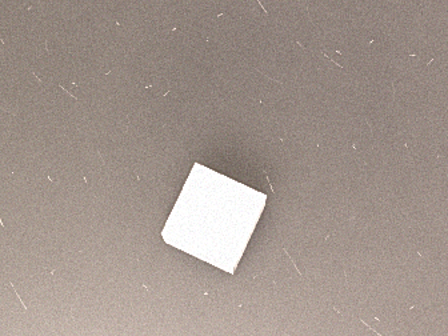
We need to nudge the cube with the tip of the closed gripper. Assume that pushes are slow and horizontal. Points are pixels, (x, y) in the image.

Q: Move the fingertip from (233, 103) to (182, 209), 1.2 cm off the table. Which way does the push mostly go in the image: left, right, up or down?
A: down

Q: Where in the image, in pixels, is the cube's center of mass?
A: (214, 219)

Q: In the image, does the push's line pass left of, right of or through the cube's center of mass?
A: Left of it

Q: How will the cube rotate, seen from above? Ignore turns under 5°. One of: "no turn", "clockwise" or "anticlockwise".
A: anticlockwise
